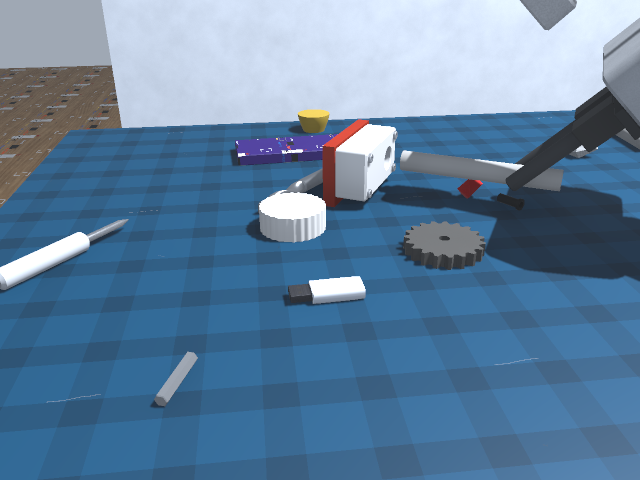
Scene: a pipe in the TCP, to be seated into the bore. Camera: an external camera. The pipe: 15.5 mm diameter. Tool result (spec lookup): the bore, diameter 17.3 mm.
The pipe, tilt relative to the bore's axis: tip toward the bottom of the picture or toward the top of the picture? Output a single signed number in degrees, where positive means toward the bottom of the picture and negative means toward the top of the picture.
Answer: 0
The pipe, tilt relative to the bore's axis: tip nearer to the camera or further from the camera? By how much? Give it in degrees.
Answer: 0 degrees
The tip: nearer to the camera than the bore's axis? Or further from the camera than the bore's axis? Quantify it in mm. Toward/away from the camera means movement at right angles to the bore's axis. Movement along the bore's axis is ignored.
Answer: Hard to tell from this view: somewhere between 4.0 mm nearer and 9.0 mm further. A closer look or another angle would help.
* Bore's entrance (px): [388, 158]
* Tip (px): [402, 160]
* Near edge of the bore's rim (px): [385, 157]
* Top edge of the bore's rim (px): [389, 147]
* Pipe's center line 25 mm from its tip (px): [433, 164]
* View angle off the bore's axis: 74 degrees
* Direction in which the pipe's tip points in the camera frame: [-0.92, -0.17, 0.36]
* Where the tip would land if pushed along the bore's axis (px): [387, 158]
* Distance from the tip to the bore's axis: 0.6 mm
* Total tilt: 0 degrees
